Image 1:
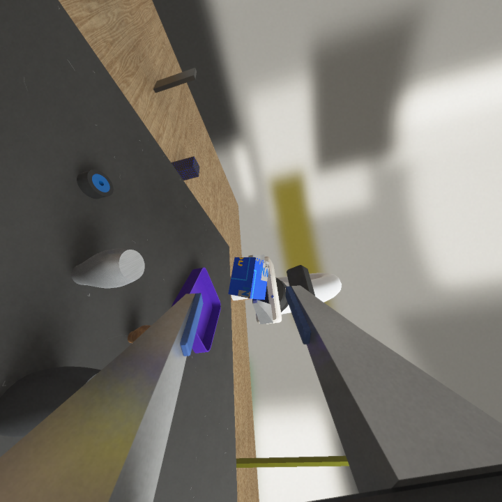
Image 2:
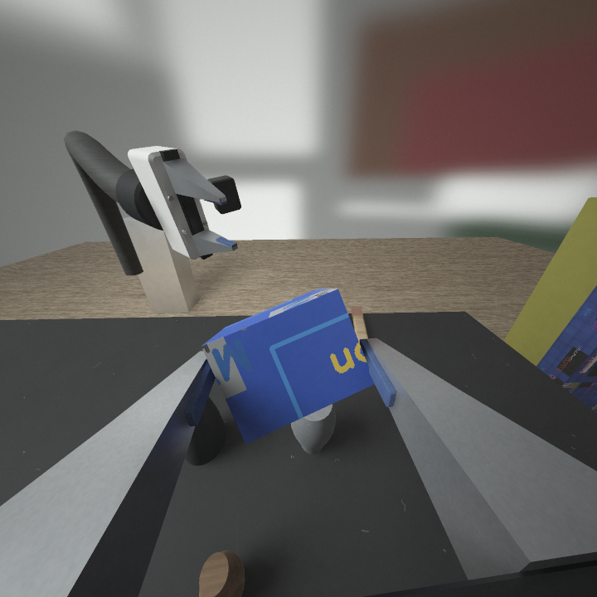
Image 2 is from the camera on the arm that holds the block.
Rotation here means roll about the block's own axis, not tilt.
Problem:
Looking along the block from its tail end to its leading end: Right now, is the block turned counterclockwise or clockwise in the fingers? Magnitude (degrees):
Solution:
counterclockwise, 19°
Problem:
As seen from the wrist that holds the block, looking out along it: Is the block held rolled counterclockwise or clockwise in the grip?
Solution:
counterclockwise
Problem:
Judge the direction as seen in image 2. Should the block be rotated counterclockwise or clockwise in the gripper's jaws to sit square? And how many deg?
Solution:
clockwise, 19°
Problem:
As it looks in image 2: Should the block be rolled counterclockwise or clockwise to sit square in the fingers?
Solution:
clockwise
